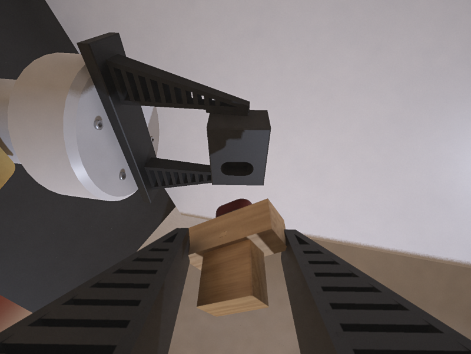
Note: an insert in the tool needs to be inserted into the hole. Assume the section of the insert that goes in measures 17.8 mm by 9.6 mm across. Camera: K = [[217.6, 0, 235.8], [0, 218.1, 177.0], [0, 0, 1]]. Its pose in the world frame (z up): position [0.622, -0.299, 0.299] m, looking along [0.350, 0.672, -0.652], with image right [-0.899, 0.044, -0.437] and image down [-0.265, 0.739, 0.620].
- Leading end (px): (234,208)
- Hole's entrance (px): (237,169)
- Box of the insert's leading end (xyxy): [217, 198, 252, 217]
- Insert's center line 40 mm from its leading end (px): (232,306)
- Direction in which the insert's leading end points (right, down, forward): [0.01, -0.68, 0.73]
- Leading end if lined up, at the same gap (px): (236,208)
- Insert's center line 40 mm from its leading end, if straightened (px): (231,306)
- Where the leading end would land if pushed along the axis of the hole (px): (235,169)
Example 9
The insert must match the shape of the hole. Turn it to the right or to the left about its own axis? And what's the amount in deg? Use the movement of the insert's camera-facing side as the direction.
Right, 31.4°
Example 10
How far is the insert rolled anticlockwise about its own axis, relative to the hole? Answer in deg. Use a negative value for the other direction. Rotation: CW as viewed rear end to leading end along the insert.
+31.4
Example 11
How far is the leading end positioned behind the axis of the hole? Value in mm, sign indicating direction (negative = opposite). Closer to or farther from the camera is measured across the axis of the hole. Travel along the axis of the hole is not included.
0
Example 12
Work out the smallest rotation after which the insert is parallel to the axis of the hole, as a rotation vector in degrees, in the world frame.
[0, 0, 0]
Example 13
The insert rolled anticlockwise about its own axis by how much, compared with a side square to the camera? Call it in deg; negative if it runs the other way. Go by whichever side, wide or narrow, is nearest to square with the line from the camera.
+32.0
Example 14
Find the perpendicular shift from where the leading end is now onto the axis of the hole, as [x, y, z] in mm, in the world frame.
[-0.9, 0.0, -0.4]
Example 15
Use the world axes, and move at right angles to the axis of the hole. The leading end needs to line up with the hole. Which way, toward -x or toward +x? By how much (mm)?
-x, 1 mm
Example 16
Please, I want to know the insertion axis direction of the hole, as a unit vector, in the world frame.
[0.43, -0.01, -0.90]
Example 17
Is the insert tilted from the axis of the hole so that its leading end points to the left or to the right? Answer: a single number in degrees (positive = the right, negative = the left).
-0.2
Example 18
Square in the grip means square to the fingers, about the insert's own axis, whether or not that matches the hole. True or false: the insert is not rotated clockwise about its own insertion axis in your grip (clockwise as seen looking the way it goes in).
True
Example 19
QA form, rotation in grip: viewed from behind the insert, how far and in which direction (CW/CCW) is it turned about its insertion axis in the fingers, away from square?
31.4° CCW
